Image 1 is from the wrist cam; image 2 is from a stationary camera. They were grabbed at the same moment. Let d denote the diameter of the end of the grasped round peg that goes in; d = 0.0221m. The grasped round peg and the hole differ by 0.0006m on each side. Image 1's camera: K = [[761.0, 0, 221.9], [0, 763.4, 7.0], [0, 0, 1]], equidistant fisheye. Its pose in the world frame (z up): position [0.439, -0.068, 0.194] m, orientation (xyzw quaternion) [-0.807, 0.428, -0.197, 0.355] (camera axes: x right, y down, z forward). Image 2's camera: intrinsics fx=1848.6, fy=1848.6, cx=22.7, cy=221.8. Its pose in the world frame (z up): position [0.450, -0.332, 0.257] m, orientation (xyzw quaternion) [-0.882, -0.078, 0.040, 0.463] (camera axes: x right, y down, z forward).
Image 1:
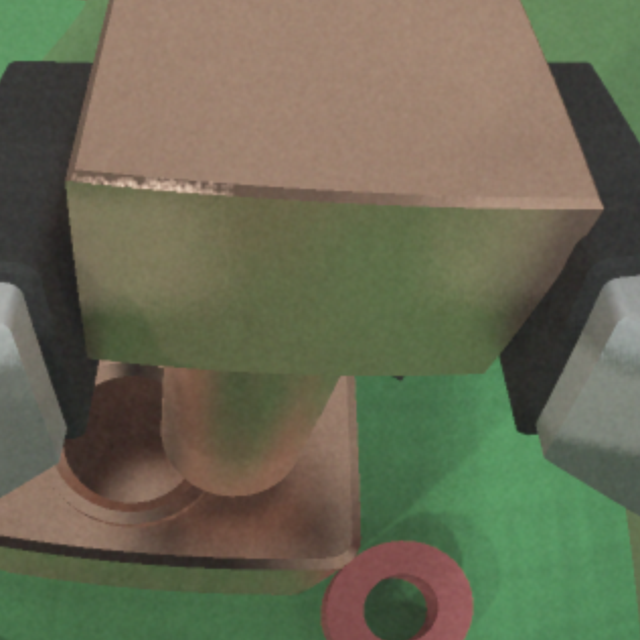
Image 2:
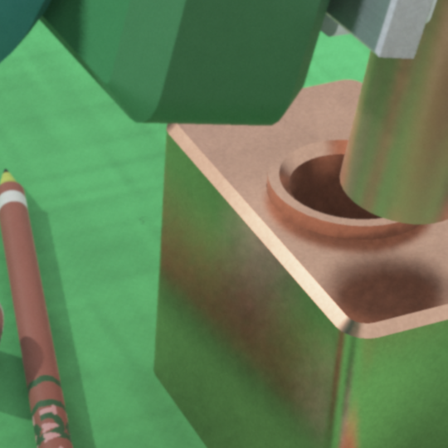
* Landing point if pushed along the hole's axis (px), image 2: [395, 226]

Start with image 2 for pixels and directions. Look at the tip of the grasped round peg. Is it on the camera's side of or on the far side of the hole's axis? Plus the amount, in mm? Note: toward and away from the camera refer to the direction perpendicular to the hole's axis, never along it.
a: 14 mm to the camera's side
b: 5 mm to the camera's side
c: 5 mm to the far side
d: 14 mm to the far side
a
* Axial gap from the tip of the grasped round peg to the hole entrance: 9 mm
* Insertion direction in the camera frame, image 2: [0.00, 0.82, 0.57]
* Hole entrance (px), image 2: [352, 178]
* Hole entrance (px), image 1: [129, 434]
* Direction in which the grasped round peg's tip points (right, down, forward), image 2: [-0.10, 0.80, 0.59]
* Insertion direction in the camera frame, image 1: [-0.01, 0.74, 0.67]
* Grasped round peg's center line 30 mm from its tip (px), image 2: [441, 42]

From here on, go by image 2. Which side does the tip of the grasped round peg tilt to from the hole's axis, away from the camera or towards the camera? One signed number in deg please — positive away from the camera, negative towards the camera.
0

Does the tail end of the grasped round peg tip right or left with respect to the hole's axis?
Right

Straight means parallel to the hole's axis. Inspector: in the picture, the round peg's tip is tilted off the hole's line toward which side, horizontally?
Left
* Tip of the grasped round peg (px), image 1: [232, 430]
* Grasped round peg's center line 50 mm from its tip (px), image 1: [278, 258]
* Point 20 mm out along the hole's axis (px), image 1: [116, 397]
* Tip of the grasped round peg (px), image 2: [401, 187]
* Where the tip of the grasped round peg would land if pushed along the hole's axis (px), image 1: [231, 444]
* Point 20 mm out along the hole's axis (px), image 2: [363, 86]
